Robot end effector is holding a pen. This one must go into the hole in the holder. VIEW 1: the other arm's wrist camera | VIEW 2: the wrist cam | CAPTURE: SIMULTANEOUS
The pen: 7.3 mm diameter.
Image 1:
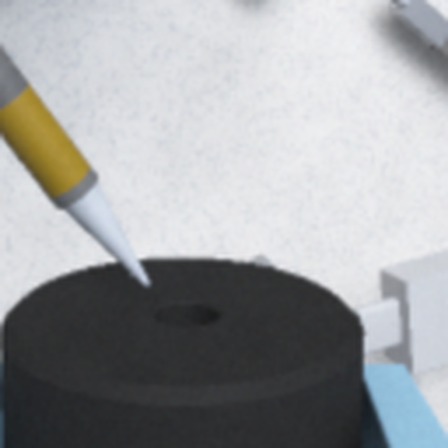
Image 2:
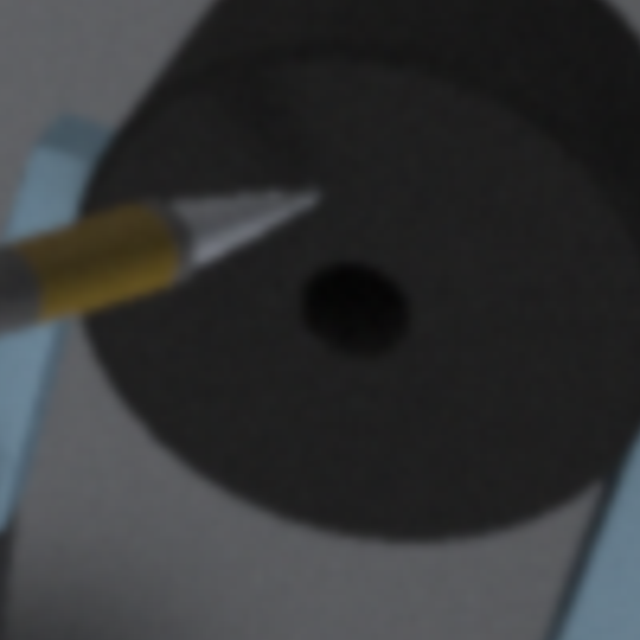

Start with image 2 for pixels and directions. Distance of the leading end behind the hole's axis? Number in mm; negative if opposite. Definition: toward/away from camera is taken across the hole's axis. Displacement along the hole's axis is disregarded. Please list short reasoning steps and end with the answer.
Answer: Image 2: leading end at (317, 193), hole at (353, 308)
Image 1: leading end at (147, 284), hole at (186, 313)
Let g be the gap along the axis, d the offset away from image 2's camera, and s the offset to the right in image 2
s ≈ -6.0 mm
In image 2 it looks -8.5 mm out along the axis: 0.4 g + 0.92 d + 0.03 s = -8.5
In image 1 it looks 3.9 mm out along the axis: 0.93 g - 0.37 d - 0.02 s = 3.9
Solving: g = 0.4 mm, d = -9.2 mm
=> -9.2
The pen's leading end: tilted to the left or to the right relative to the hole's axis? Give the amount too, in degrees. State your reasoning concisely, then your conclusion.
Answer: Leading end at (317, 193)
30 mm back along its center line: (45, 276)
If it were straight, that would be at (258, 323)
The difference has a component of 220.5 px to the left
At about 13.72 px/mm, that's 220.5 / 13.72 = 16.1 mm
Its tail end leans asin(16.1 / 30) = 32° that way, so its leading end points to the right
=> 32 degrees right
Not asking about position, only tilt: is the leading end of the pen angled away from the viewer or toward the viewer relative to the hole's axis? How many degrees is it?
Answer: 13 degrees toward
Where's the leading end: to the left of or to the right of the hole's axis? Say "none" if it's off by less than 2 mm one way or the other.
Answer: Left
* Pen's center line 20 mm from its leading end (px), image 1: (65, 176)
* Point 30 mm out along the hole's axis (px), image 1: (187, 88)
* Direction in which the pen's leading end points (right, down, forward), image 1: [0.54, 0.78, 0.32]
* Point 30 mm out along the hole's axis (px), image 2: (300, 454)
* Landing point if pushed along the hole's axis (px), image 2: (317, 192)
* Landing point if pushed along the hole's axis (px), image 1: (147, 287)
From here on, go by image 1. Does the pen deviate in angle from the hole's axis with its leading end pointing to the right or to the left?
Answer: Right
